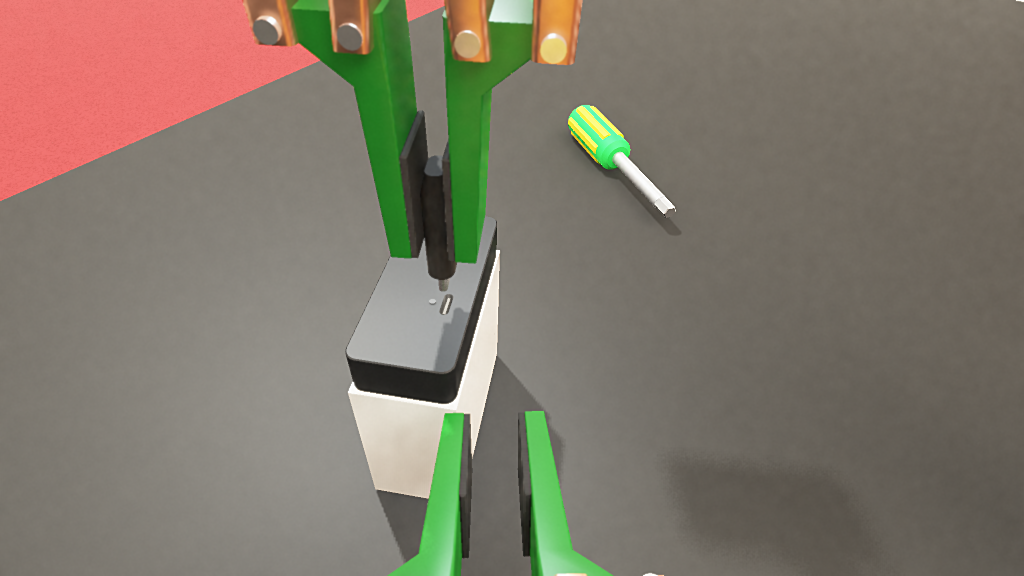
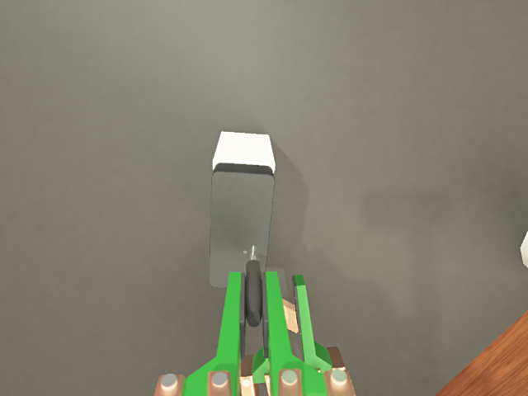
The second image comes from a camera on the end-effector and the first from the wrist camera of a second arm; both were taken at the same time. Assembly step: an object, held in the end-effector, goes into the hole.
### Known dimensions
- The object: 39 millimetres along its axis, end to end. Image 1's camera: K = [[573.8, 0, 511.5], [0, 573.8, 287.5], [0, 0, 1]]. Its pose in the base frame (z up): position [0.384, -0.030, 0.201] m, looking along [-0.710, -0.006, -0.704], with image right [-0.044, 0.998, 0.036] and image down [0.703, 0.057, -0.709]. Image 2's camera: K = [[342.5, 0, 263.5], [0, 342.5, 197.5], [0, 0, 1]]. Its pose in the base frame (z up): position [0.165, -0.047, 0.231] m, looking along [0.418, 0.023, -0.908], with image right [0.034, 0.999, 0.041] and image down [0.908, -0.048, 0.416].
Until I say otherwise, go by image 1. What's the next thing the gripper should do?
Roll the object 5° clockwise, as seen from its tail end. Then guide it straight in.
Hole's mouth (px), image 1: [446, 304]
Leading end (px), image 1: [445, 281]
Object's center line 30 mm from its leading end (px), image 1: [438, 196]
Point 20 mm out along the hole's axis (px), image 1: [443, 253]
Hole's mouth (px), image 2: [253, 252]
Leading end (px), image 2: [253, 262]
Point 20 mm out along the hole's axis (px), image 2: [253, 275]
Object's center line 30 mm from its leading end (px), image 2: [253, 303]
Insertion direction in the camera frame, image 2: [-0.04, -0.42, 0.91]
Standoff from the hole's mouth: 9.2 mm
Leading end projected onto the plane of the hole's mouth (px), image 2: [253, 251]
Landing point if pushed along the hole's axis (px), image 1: [446, 304]
